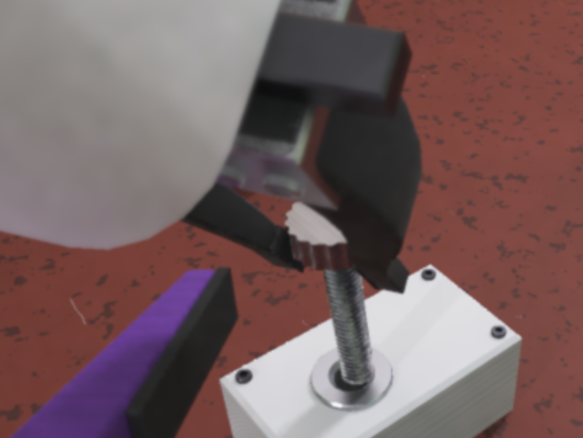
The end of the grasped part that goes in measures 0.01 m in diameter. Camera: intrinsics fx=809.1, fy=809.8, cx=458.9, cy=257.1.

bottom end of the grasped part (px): (358, 372)
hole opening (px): (351, 373)
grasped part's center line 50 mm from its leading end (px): (336, 240)
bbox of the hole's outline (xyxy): [333, 360, 369, 387]
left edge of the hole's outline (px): (333, 375)
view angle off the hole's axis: 41°
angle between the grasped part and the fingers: 36°
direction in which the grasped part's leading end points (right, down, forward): [0.03, 0.77, 0.64]
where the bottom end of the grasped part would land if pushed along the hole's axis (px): (358, 380)
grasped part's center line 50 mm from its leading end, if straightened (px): (349, 243)
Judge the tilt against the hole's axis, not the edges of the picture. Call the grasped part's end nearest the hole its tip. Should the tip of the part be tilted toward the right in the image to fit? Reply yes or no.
no
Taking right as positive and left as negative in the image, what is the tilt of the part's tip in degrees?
4°
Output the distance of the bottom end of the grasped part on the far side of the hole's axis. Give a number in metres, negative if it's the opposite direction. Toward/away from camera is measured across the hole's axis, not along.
-0.0027
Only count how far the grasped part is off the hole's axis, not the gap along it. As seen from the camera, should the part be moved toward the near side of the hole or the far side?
far
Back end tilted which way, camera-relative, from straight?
Away from the camera.
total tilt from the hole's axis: 4°
